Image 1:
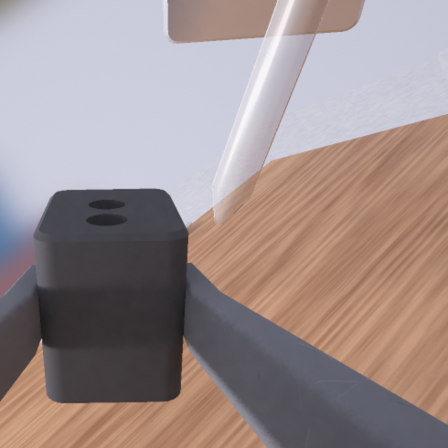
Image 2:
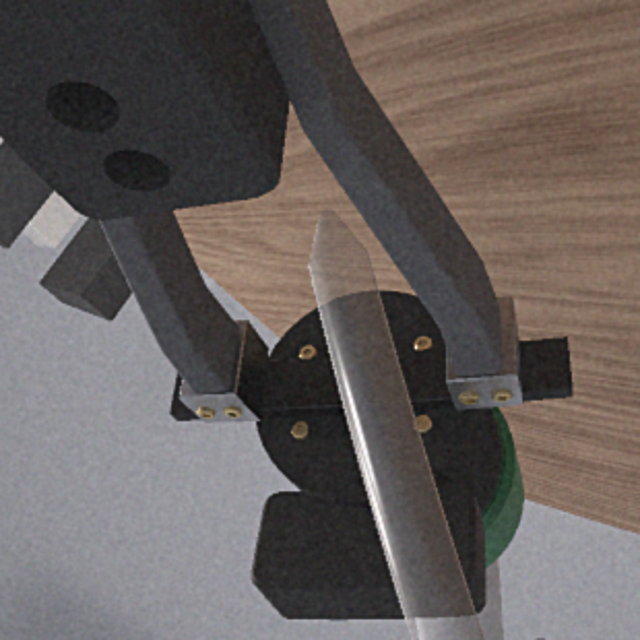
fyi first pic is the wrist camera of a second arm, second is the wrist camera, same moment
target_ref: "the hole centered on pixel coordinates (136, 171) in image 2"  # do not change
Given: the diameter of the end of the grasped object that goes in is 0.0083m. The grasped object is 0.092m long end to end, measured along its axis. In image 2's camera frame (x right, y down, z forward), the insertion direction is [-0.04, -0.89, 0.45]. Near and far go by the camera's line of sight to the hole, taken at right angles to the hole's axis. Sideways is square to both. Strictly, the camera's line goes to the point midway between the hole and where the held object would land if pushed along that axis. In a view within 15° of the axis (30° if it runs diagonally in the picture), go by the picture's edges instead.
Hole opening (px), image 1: (106, 219)
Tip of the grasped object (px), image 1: (219, 222)
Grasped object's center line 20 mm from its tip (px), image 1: (253, 131)
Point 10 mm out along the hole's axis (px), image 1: (105, 178)
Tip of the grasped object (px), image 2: (326, 213)
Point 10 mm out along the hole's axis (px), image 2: (122, 234)
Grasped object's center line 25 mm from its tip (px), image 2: (371, 382)
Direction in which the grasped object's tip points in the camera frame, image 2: [-0.30, -0.88, 0.36]
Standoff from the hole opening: 2.6 mm
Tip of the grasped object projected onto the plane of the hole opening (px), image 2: (327, 197)
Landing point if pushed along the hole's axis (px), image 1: (218, 234)
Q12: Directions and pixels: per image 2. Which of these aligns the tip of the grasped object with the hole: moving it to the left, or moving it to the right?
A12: Left
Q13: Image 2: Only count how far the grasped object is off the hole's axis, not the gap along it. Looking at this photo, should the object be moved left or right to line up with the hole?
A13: It should be moved left.
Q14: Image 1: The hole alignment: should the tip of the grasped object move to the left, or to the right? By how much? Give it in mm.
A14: Left, 25.4 mm
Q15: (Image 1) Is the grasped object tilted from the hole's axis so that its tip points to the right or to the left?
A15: Left
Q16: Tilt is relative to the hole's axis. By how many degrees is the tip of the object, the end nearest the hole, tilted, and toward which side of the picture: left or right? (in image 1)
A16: 15° to the left
